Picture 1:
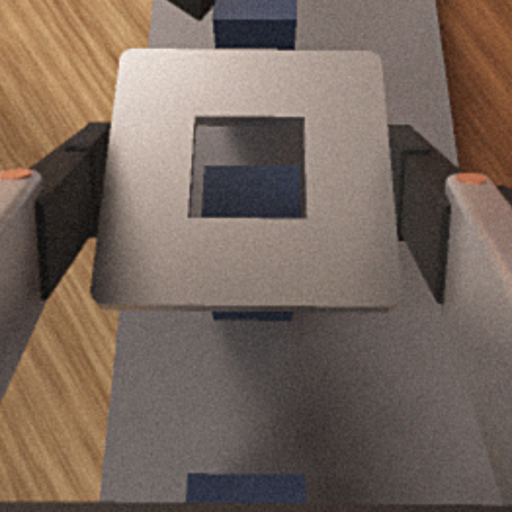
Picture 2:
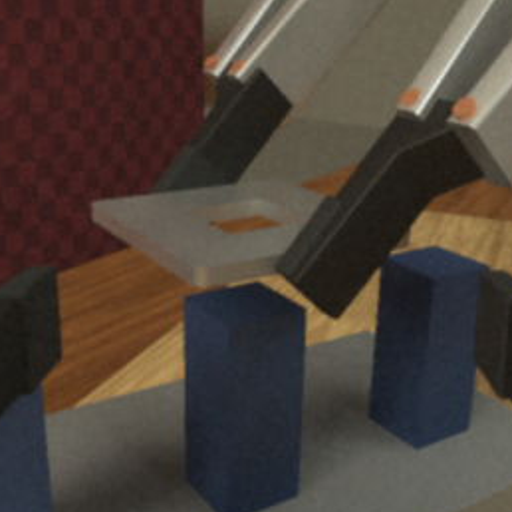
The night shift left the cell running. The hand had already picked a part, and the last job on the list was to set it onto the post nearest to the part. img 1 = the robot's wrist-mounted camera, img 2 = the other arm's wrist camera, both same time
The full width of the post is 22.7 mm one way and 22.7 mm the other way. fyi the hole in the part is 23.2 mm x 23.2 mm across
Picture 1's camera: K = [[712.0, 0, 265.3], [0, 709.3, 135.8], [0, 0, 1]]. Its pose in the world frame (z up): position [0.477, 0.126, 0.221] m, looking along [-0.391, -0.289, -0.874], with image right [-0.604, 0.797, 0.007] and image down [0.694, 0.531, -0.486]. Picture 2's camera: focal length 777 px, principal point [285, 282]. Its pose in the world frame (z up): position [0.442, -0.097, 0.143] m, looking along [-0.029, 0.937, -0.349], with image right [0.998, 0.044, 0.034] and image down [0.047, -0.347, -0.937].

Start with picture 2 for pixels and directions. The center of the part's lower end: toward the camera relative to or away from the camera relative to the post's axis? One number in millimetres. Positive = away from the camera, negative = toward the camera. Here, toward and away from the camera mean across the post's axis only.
-0.2
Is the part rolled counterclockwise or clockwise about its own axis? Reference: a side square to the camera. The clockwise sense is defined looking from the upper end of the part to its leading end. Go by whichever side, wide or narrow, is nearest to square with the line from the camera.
Counterclockwise
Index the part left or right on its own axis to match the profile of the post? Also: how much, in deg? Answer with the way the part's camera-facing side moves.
0 degrees
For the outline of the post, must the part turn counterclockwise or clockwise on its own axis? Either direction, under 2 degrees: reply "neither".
neither
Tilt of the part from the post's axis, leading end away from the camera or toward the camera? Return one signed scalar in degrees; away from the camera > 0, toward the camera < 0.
0
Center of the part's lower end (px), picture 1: [249, 174]
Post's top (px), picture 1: [251, 209]
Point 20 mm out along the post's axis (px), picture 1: [250, 171]
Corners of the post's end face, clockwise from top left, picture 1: [204, 164], [299, 165], [301, 256], [199, 256]
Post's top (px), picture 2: [244, 302]
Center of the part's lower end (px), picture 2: [246, 232]
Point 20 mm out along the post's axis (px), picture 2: [245, 225]
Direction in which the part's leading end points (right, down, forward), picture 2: [-0.03, 0.94, 0.35]
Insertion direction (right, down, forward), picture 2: [-0.03, 0.94, 0.35]
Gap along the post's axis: 18.3 mm
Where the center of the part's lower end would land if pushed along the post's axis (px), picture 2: [244, 302]
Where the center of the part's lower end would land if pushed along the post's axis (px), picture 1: [250, 209]
